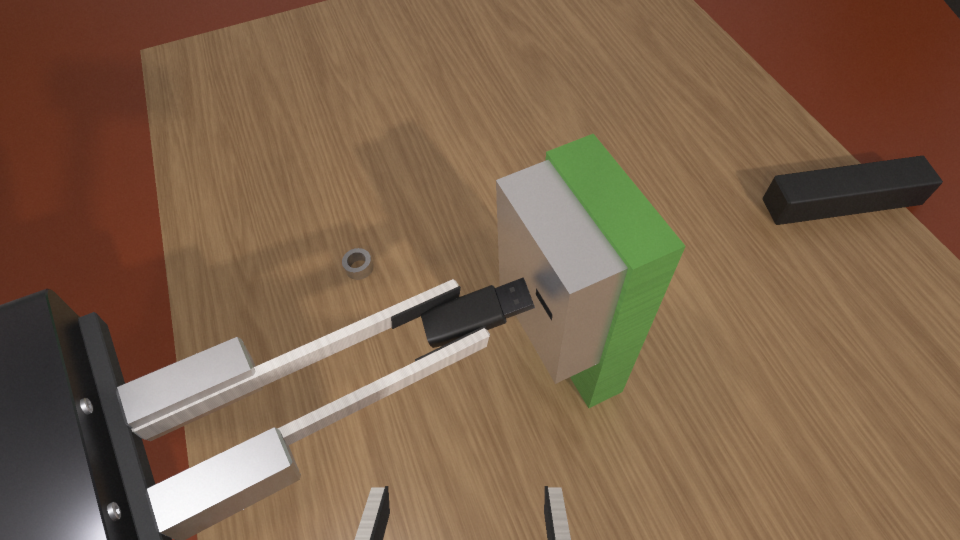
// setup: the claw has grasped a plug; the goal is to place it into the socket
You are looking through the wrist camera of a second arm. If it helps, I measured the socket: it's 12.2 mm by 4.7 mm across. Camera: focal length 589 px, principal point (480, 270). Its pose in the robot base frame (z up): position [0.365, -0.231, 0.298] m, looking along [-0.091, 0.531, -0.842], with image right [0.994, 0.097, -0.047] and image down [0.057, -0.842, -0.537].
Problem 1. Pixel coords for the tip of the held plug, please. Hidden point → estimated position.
(529, 292)

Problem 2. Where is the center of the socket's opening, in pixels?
(543, 304)

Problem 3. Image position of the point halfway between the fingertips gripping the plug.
(471, 311)

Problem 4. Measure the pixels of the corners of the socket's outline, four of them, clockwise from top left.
(536, 288), (552, 314), (551, 320), (536, 294)

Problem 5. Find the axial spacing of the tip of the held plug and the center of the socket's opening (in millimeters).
2.9 mm

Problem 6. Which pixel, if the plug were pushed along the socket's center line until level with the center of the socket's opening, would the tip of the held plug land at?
(536, 289)

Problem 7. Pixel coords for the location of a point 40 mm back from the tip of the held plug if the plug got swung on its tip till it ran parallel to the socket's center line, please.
(433, 334)

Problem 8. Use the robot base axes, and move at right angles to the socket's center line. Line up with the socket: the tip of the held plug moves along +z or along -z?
-z

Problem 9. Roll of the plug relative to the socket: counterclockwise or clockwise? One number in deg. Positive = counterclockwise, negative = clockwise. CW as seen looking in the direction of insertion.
-4.1

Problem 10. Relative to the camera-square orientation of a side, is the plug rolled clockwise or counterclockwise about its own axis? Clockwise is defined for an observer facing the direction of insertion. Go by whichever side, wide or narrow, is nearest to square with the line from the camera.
counterclockwise

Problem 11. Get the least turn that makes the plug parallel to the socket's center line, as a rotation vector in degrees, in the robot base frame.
[-7, 11, 10]

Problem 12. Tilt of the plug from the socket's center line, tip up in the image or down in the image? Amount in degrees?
down, 3.2°

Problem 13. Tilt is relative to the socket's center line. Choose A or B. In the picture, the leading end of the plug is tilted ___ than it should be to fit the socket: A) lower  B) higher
A

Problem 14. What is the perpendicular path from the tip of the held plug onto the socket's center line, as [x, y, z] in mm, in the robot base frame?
[3.2, -5.4, -1.5]

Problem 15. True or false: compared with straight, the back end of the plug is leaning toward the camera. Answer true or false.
false
